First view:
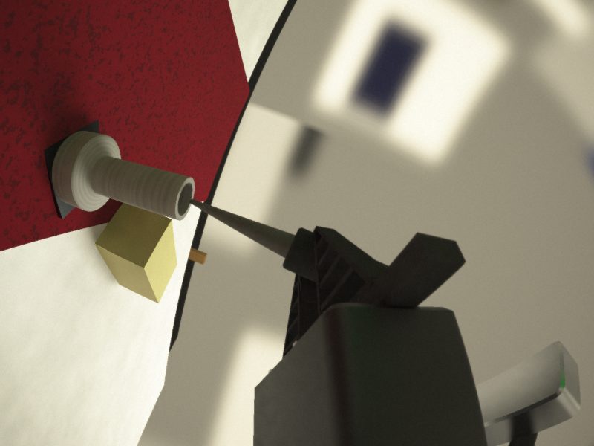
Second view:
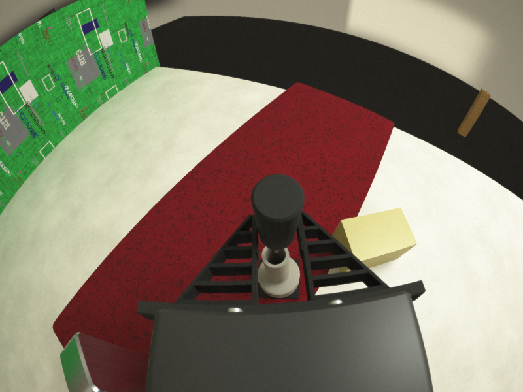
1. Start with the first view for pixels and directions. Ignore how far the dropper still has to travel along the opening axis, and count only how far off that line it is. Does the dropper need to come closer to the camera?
Yes.
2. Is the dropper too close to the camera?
No.
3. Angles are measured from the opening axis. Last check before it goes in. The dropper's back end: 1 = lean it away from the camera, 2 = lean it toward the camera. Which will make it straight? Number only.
1
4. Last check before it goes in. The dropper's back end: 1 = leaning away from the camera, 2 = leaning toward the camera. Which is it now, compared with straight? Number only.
2
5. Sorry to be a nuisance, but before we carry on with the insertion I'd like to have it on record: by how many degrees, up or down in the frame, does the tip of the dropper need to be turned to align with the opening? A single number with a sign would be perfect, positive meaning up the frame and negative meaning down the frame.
-8°
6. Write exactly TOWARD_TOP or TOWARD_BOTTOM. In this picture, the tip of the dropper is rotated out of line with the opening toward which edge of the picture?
TOWARD_TOP
